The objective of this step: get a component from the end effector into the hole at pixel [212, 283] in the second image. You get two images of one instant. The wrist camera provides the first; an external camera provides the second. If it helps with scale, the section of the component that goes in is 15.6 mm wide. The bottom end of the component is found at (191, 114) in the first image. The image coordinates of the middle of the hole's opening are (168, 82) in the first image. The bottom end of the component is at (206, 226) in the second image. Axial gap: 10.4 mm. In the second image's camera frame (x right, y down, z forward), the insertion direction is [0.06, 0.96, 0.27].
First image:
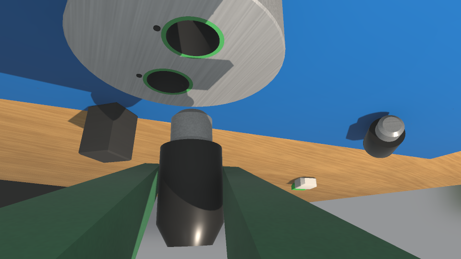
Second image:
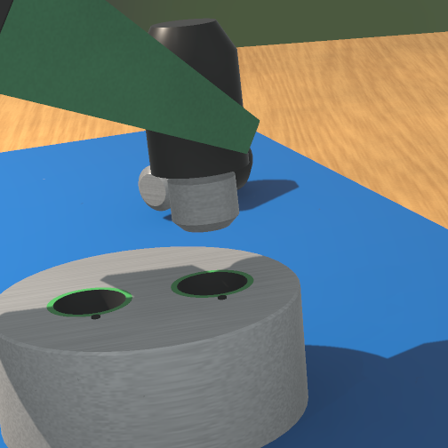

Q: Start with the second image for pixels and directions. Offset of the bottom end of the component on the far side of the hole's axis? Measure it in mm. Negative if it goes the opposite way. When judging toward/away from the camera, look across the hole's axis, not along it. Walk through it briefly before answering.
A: The second image: tip at (206, 226), hole at (212, 283)
The first image: tip at (191, 114), hole at (168, 82)
Let g be the gap along the axis, d the offset away from the second image's camera, and s the offset to the right in the second image
s ≈ -0.1 mm
In the second image it looks 13.3 mm out along the axis: 0.95 g + 0.32 d = 13.3
In the first image it looks 10.2 mm across the axis (right is positive): 0.93 d - 0.38 s = 10.2
Solving: g = 10.3 mm, d = 10.9 mm
Final answer: 10.9
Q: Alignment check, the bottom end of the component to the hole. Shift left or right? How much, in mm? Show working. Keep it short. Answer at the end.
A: Tip at (206, 226), hole at (212, 283)
Gap along the axis ≈ 10.4 mm
Pushed straight in, it lands at (210, 268)
Its miss has a component of 0.5 px left
Scale that way ≈ 4.37 px/mm
Offset = 0.5 / 4.37 = 0.1 mm
Final answer: Right, 0.1 mm
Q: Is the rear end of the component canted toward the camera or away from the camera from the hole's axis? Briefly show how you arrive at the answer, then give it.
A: Tip at (206, 226)
30 mm back along its center line: (192, 98)
If it were straight, that would be at (195, 99)
The difference has a component of 1.2 px away from the camera
At about 0.87 px/mm, that's 1.2 / 0.87 = 1.4 mm
Its rear end leans asin(1.4 / 30) = 3° that way, so its tip points toward the camera
Final answer: Away
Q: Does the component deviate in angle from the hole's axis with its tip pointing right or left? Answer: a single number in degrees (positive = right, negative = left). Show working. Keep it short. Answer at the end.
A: Tip at (206, 226)
30 mm back along its center line: (192, 98)
If it were straight, that would be at (195, 99)
The difference has a component of 3.4 px left
At about 4.44 px/mm, that's 3.4 / 4.44 = 0.8 mm
Its rear end leans asin(0.8 / 30) = 2° that way, so its tip points right
Final answer: 2
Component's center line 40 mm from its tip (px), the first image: (190, 222)
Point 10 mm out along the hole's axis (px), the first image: (165, 106)
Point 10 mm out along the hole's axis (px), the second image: (208, 241)
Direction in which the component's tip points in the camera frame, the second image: [0.09, 0.97, 0.23]
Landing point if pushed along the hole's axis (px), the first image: (193, 91)
